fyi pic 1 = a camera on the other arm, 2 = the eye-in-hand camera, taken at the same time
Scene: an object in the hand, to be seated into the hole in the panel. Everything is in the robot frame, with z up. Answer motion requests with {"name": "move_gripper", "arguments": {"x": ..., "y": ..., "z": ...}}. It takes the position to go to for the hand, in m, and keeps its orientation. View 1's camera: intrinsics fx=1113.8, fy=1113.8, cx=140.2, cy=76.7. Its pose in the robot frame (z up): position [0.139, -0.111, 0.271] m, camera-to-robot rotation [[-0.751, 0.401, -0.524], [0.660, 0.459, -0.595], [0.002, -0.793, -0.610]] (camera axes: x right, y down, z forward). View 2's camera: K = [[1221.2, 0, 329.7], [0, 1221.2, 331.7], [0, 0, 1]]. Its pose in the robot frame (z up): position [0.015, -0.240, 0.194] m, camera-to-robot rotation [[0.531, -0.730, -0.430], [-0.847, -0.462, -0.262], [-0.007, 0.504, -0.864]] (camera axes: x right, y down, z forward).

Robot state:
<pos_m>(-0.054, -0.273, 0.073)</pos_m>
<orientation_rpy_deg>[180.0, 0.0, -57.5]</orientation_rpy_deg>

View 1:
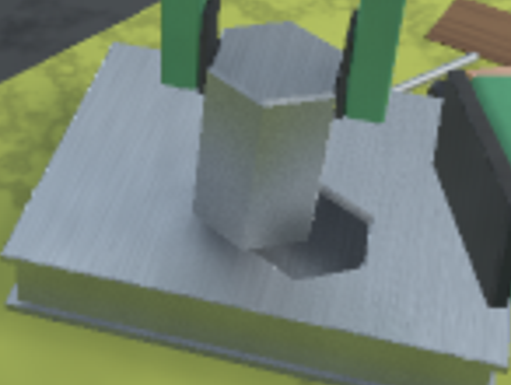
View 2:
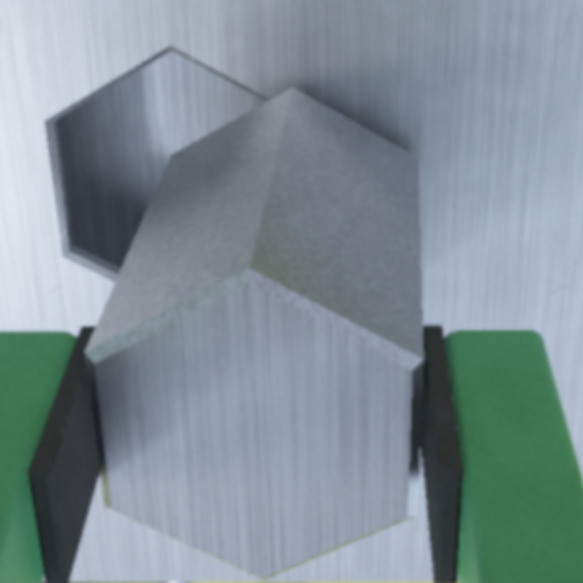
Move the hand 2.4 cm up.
{"name": "move_gripper", "arguments": {"x": -0.054, "y": -0.273, "z": 0.097}}
